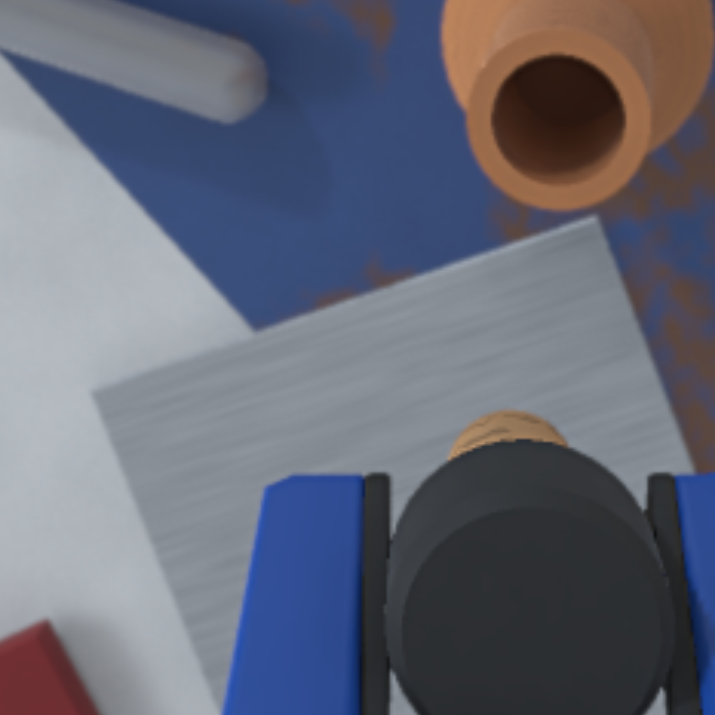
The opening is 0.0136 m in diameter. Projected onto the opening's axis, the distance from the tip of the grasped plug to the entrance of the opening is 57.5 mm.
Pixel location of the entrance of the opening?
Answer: (558,120)

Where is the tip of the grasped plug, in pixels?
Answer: (510,472)

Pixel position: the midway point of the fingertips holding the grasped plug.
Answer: (518,490)

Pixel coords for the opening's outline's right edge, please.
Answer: (625,122)

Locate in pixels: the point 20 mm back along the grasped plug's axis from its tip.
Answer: (522,570)

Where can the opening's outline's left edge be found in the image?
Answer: (491,118)

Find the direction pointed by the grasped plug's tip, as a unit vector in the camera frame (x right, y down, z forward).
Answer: [0.04, -0.06, 1.00]

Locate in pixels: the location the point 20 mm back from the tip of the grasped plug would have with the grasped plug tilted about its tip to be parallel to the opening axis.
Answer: (490,584)

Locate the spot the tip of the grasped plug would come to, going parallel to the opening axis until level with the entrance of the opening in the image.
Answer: (549,264)

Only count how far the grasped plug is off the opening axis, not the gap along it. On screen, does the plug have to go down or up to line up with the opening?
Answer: Up

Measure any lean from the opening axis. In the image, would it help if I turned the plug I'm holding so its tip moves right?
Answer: Yes

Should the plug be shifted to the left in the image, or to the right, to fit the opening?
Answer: It should be shifted to the right.

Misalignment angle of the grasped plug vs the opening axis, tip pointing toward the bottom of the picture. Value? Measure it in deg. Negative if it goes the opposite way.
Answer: 3
